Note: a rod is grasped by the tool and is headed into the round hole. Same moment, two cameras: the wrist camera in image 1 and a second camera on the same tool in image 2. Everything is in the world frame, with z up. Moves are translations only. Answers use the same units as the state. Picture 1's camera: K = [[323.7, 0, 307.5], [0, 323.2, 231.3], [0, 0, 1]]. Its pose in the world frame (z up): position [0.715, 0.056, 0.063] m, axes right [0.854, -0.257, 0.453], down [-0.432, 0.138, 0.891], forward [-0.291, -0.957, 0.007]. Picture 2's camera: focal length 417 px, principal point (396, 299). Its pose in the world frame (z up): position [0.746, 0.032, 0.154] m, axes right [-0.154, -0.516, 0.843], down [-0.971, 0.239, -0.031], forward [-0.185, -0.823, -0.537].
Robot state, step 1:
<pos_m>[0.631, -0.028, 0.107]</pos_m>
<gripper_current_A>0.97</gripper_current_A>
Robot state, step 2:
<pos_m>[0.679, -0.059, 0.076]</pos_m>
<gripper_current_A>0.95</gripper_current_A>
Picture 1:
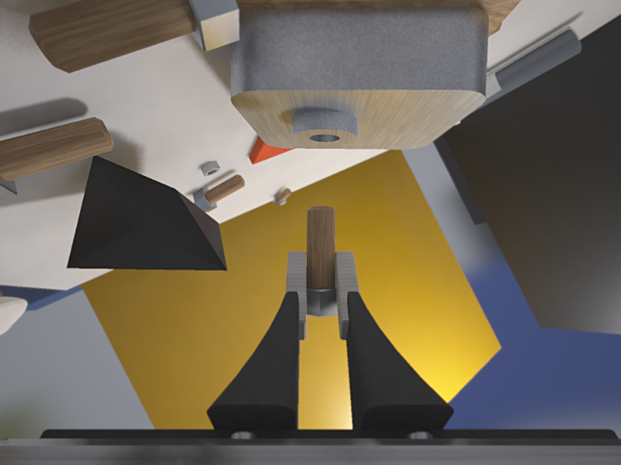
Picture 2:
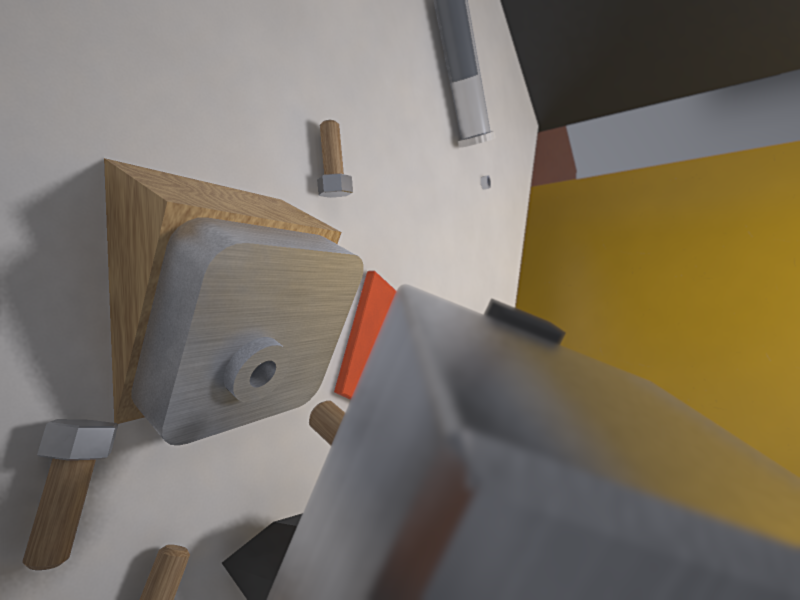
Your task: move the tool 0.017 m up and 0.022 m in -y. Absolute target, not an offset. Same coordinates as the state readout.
[0.679, -0.081, 0.093]
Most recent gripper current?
0.95 A
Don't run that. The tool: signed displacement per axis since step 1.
[0.048, -0.031, -0.031]
